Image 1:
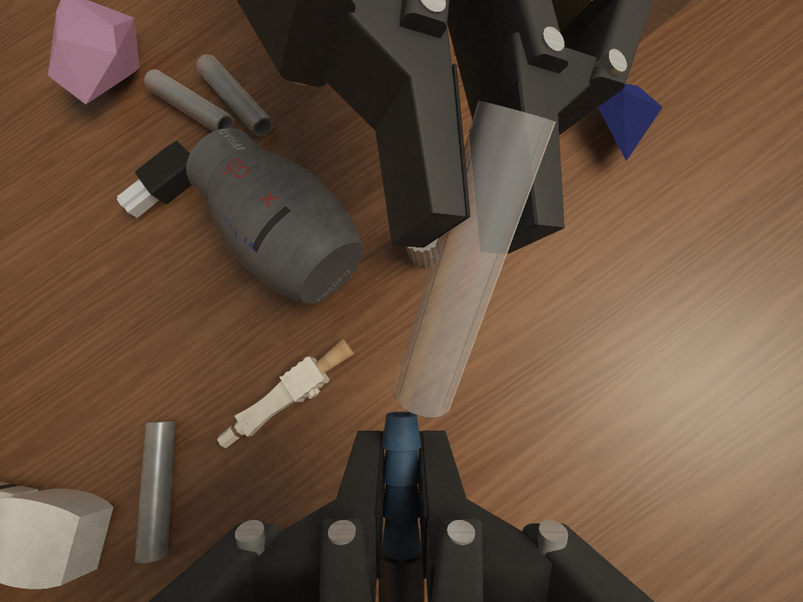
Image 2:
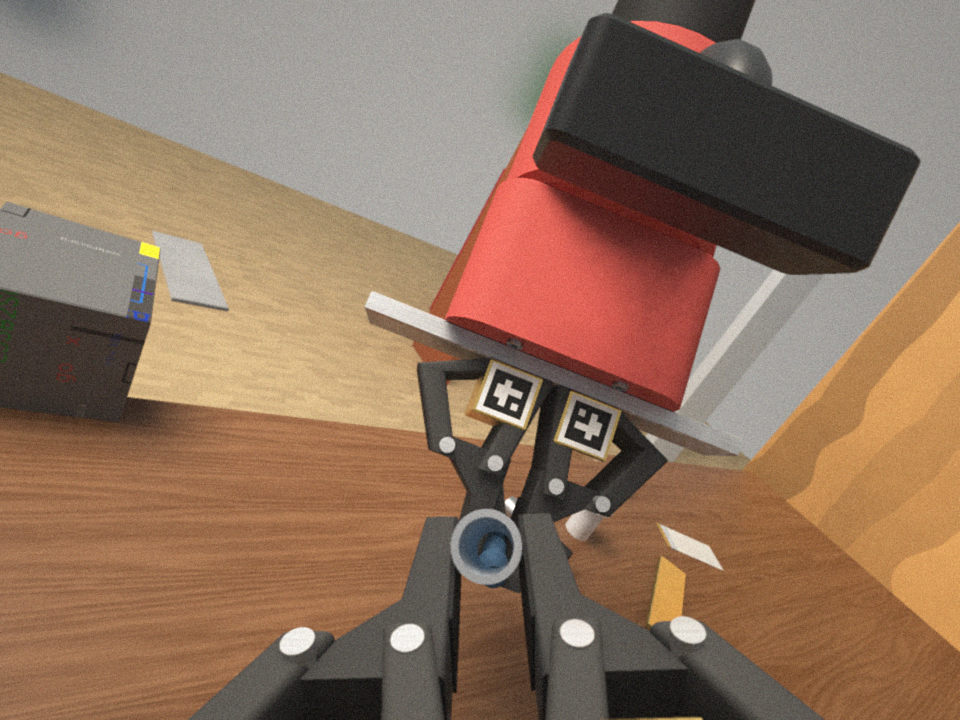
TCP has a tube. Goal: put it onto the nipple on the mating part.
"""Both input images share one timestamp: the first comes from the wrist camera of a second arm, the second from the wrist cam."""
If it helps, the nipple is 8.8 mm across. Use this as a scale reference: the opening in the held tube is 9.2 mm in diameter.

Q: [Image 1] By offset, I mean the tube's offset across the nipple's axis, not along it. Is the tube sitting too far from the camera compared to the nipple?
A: No
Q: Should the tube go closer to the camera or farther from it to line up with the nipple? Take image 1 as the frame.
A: Farther
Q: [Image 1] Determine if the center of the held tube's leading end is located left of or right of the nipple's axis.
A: Right
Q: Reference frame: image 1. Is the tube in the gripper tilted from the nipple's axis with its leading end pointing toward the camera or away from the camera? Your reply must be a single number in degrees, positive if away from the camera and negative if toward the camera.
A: 29
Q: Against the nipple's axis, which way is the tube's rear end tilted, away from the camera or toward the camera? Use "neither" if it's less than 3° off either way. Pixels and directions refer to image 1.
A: Toward
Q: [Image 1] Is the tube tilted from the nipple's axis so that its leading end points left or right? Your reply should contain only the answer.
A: Left
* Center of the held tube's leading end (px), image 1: (421, 398)
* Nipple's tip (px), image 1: (401, 414)
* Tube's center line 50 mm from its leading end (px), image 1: (506, 140)
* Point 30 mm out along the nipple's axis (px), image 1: (401, 281)
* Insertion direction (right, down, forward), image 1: [0.00, 1.00, -0.06]
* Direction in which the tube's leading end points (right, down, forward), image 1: [-0.24, 0.88, 0.42]
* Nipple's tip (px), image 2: (493, 577)
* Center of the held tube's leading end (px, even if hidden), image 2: (494, 549)
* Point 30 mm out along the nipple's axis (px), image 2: (495, 659)
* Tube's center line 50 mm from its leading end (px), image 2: (487, 546)
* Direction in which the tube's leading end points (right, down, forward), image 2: [0.05, 0.35, 0.94]
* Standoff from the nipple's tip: 5.3 mm
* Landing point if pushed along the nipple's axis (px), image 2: (494, 538)
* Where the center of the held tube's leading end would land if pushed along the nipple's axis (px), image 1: (421, 425)
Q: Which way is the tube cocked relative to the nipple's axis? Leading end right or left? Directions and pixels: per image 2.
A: Right
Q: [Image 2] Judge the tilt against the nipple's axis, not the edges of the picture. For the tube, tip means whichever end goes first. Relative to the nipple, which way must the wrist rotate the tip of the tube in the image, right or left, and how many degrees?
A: Left, 2 degrees
